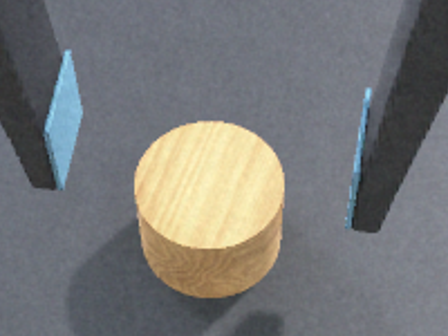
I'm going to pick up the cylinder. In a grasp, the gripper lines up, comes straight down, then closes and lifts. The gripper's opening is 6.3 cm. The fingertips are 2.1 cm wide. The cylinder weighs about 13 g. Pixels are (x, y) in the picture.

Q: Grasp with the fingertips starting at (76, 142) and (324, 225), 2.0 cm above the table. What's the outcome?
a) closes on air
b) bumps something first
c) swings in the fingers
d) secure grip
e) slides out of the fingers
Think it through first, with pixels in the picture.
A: Way in: clear.
The fingers overlap it by 0.4 cm from their tips.
Width at the pads: 3.4 cm
Once gripped, the pads press on it head-on.
Weight: about 13 g
Center of mass: (210, 211), 0.1 cm horizontally from the middle of where it's gripped
The pads can hold that.
Answer: d
